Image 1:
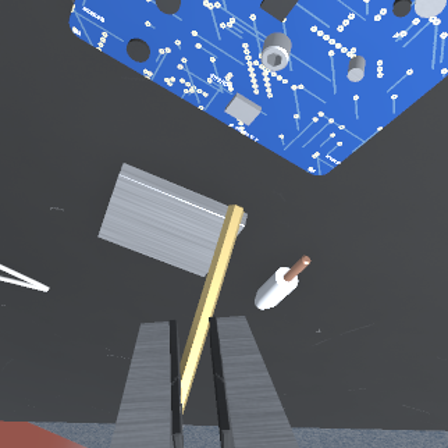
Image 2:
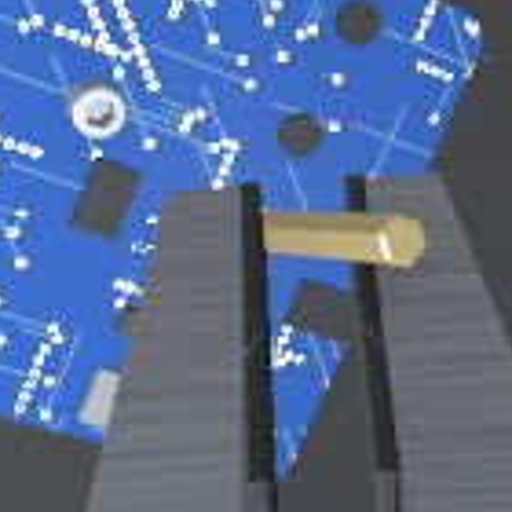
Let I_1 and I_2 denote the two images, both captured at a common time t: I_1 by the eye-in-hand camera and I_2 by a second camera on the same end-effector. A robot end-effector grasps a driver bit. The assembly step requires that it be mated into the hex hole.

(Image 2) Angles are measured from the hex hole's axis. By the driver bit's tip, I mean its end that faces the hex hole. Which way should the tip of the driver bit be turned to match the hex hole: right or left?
Right

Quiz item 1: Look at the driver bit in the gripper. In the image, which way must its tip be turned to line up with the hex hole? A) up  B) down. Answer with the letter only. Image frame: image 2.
A

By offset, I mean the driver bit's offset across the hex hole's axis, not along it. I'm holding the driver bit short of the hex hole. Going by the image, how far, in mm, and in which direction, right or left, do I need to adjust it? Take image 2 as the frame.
0.8 mm, left
